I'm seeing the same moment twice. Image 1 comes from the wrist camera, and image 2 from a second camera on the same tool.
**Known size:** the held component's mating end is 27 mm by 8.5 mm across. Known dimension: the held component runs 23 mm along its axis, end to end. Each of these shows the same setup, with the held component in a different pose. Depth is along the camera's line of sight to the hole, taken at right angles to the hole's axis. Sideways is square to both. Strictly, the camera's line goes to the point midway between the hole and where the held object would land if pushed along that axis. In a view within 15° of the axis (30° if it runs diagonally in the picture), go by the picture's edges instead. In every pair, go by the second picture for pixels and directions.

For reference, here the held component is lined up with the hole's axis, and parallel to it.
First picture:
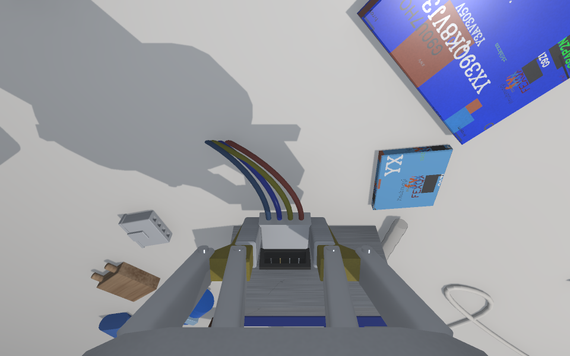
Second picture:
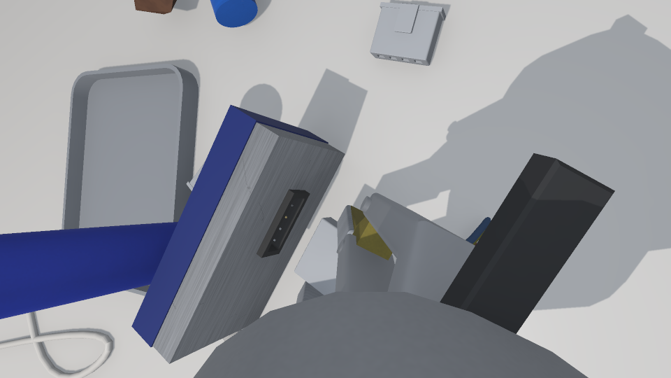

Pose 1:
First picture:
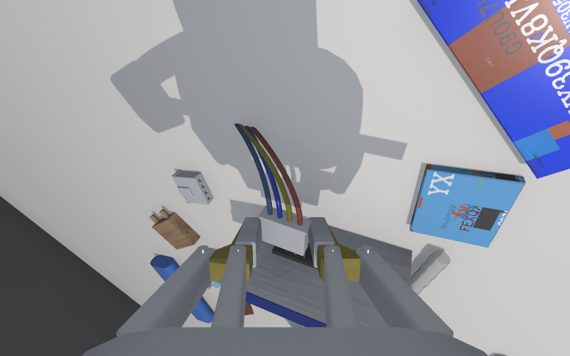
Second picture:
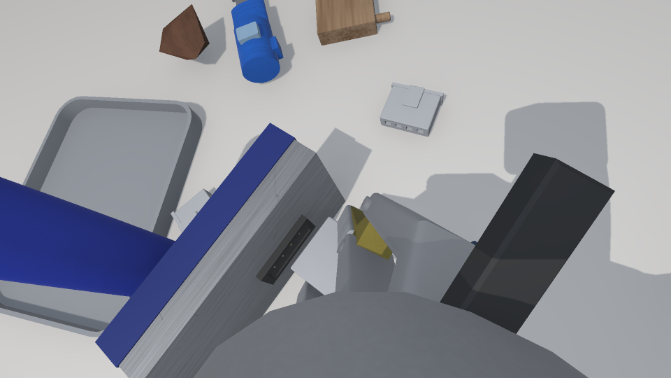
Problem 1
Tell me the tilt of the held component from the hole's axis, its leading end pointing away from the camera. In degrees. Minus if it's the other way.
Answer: 0

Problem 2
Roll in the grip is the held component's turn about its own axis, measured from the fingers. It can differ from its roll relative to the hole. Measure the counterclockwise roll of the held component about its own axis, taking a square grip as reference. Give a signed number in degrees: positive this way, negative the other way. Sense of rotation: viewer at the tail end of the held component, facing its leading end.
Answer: -24

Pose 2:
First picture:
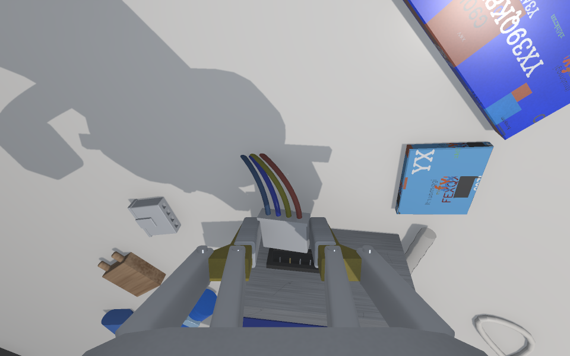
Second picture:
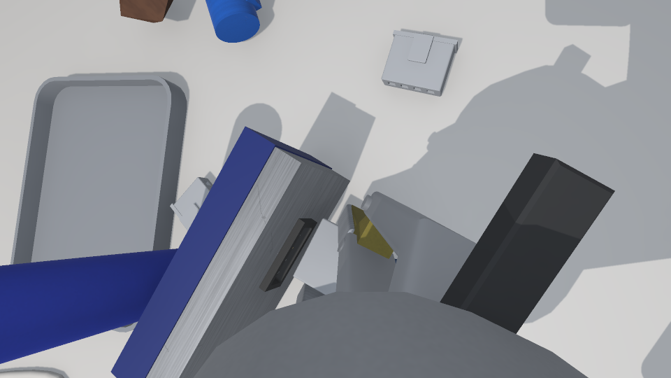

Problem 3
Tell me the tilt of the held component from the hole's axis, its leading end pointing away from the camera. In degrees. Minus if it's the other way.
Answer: -3

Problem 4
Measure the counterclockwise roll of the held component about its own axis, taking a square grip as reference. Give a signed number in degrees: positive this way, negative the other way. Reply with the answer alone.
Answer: -15

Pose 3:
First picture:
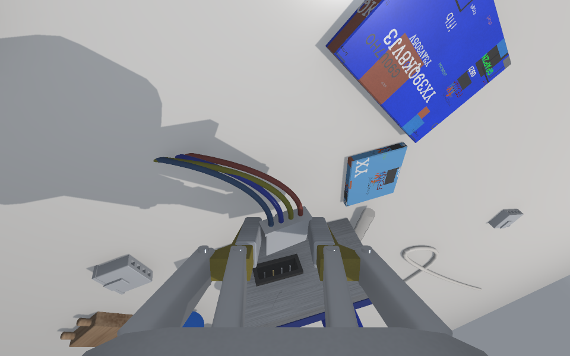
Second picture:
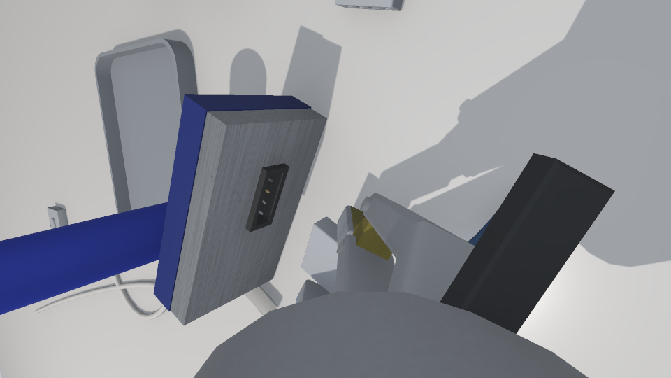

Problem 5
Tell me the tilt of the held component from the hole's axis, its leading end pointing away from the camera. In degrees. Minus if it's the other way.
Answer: -1

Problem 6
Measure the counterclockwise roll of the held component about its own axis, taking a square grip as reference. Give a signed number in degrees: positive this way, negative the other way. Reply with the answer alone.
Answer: 26

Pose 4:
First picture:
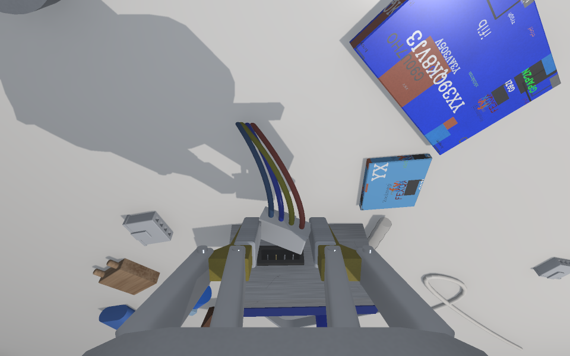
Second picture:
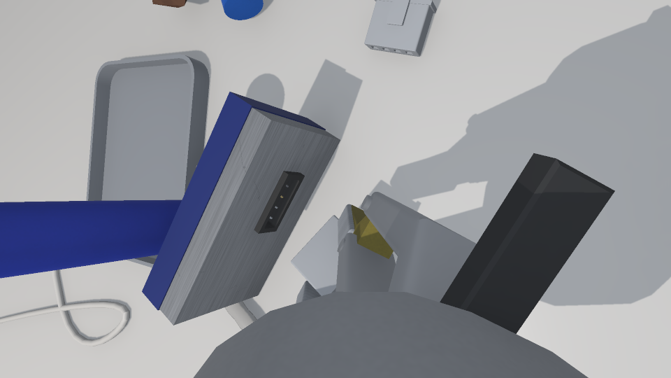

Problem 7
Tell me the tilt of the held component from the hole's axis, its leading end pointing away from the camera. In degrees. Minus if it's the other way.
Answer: 4

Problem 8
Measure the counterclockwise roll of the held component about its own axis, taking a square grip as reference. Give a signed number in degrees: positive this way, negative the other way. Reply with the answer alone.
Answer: -20

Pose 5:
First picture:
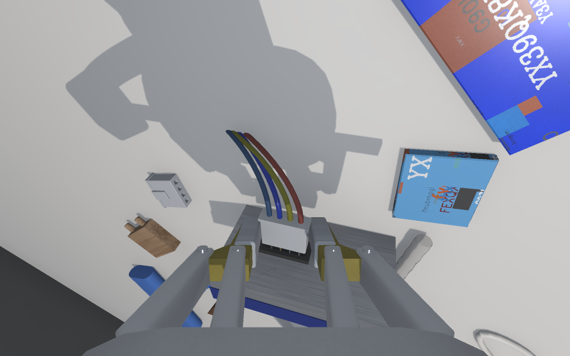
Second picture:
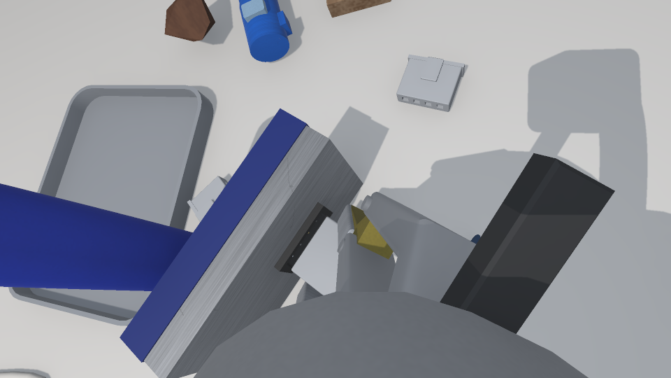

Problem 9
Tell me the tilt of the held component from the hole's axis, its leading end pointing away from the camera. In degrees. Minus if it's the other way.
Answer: 0

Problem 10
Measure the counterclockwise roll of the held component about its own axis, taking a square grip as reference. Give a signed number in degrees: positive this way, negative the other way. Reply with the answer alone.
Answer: -16
